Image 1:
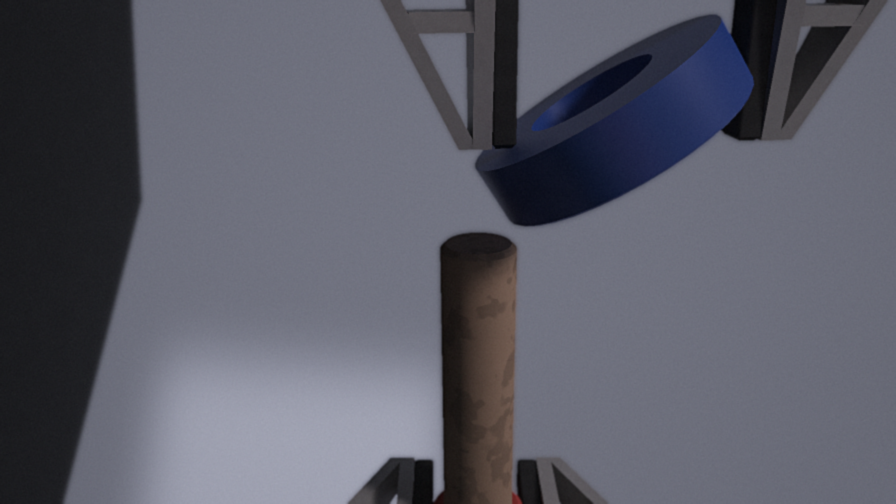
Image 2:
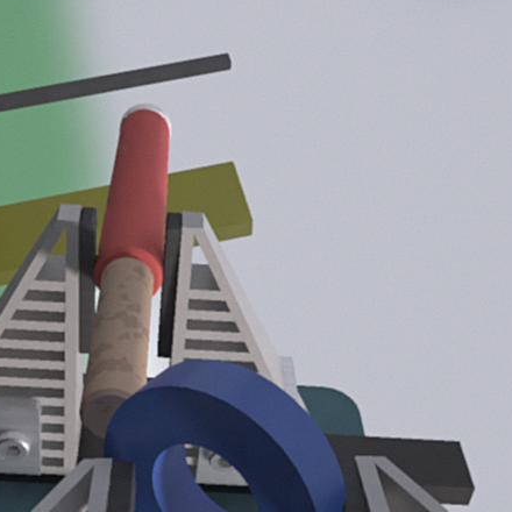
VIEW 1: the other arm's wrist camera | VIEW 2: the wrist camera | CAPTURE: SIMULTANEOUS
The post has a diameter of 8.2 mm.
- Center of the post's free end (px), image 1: [478, 242]
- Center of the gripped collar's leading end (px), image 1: [623, 149]
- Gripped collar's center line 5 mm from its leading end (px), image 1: [599, 108]
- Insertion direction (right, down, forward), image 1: [0.01, 0.94, 0.35]
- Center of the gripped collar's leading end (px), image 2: [235, 466]
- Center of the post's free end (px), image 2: [111, 417]
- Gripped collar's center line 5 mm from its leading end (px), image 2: [212, 490]
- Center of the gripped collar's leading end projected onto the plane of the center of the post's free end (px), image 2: [231, 413]
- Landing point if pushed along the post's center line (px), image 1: [617, 235]
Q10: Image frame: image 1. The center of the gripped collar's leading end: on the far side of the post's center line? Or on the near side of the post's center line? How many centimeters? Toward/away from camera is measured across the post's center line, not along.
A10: Far side, 0.37 cm
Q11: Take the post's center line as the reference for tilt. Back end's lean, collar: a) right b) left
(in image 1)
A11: b
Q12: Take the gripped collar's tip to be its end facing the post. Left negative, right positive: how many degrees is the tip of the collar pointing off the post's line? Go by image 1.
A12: 33°
